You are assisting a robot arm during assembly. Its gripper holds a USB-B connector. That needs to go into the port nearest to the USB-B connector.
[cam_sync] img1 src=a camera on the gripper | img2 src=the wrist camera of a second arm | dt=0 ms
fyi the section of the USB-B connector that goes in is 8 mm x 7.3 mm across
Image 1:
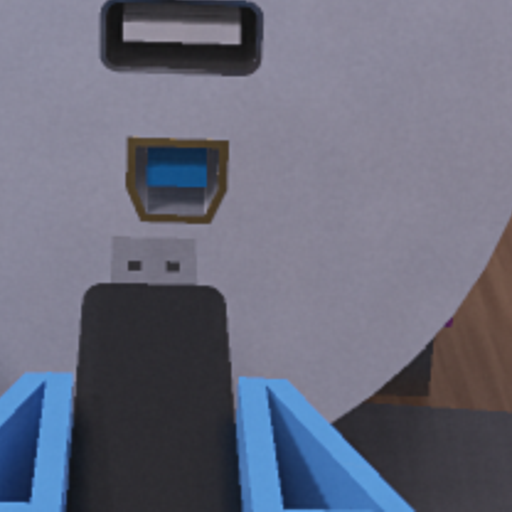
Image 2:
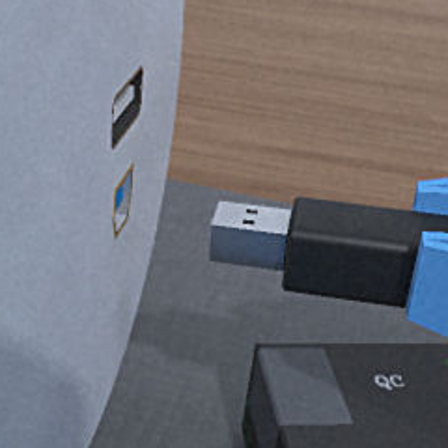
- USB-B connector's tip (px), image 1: (152, 270)
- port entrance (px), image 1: (176, 181)
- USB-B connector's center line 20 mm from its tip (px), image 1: (152, 389)
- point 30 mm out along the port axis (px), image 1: (172, 350)
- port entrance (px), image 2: (122, 202)
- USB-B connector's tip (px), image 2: (212, 232)
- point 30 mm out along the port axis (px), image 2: (305, 237)
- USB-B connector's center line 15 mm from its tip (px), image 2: (307, 245)
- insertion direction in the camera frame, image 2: [-0.97, -0.19, 0.14]
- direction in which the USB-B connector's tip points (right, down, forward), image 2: [-0.98, -0.14, 0.15]
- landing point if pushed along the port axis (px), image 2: (118, 214)
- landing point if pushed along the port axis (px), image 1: (156, 189)
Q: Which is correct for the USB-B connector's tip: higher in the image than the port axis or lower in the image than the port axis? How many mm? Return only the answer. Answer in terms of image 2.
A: 2 mm lower
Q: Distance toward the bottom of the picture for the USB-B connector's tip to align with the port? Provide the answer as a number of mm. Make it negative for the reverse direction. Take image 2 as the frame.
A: -2
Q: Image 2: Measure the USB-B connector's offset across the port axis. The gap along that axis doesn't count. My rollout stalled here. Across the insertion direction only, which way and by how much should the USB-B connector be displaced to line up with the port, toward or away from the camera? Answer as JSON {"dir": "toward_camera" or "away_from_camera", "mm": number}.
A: {"dir": "away_from_camera", "mm": 1}
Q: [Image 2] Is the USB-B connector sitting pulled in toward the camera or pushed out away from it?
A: Pulled in toward the camera, 1 mm.
